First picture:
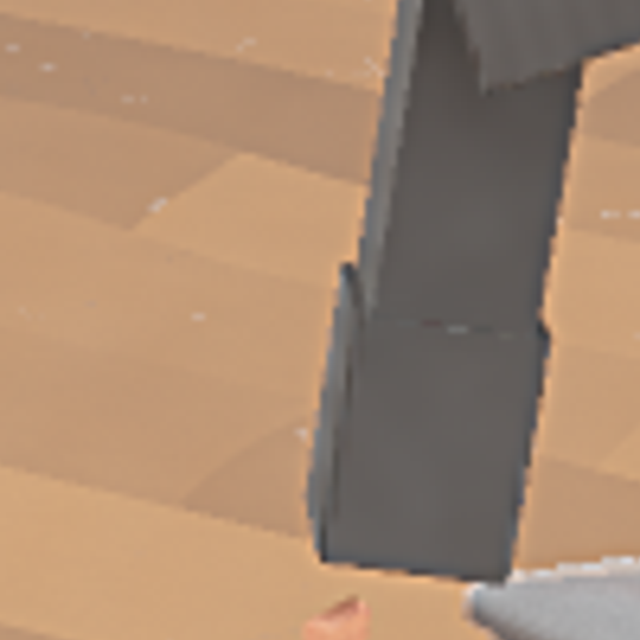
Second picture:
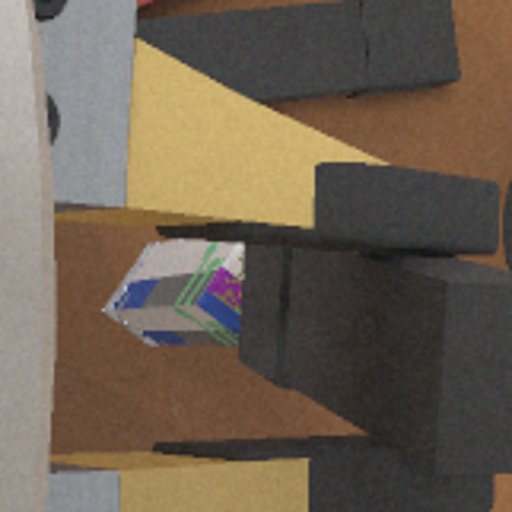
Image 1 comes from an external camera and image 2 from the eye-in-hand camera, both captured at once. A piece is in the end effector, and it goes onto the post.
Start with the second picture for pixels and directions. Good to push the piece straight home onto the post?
No. Swing the piece's back end 7 degrees up in the image and 4 degrees farther from the camera, pivoting on its leading end. Roll it 34 degrees clockwise, as seen from its back end. Shift the piece 1 mm up in the image and 4 mm farther from the camera. Then push it straight on.
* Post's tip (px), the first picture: [339, 608]
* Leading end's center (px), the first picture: [403, 542]
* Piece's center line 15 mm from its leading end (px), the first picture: [442, 312]
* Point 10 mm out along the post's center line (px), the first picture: [357, 463]
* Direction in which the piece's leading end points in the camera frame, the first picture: [-0.12, 0.94, 0.33]
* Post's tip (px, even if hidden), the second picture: [316, 278]
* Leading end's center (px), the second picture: [295, 294]
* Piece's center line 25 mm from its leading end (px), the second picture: [367, 323]
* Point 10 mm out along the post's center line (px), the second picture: [347, 275]
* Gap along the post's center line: 4 mm
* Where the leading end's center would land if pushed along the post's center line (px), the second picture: [283, 294]
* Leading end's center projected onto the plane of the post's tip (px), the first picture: [396, 600]
